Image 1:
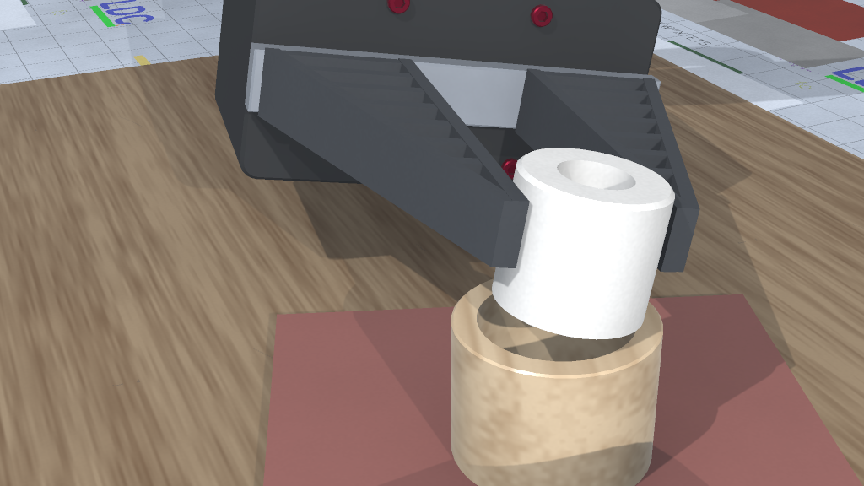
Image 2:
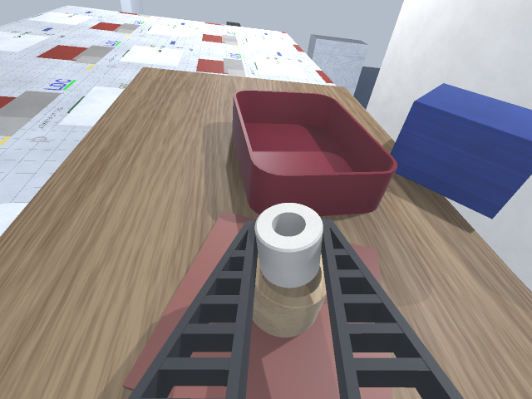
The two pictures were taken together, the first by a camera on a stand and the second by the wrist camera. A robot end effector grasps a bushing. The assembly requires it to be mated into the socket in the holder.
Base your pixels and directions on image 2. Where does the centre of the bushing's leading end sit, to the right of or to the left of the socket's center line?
left
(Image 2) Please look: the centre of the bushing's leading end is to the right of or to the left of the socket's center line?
left
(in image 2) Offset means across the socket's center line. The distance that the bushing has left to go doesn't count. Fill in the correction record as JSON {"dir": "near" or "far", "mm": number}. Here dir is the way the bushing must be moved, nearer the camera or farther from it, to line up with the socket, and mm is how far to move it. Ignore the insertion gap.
{"dir": "near", "mm": 0.9}
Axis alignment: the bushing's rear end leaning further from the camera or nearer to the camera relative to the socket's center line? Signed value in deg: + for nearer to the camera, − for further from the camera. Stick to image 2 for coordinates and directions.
3.1
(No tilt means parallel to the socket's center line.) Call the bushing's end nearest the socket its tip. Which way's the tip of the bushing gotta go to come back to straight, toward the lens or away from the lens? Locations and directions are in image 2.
Toward
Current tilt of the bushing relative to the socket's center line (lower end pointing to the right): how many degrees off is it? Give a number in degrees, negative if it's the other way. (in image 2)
9.6
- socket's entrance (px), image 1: (556, 318)
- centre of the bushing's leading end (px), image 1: (567, 301)
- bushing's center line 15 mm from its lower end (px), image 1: (584, 225)
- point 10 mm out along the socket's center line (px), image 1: (558, 270)
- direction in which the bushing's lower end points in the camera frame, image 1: [-0.16, 0.91, 0.39]
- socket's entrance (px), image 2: (291, 269)
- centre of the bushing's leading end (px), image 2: (289, 261)
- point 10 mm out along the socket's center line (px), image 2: (295, 255)
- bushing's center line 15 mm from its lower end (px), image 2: (289, 239)
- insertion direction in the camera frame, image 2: [-0.13, 0.76, 0.63]
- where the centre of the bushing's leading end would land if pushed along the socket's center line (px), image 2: (288, 266)
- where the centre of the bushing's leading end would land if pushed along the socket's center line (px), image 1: (566, 320)
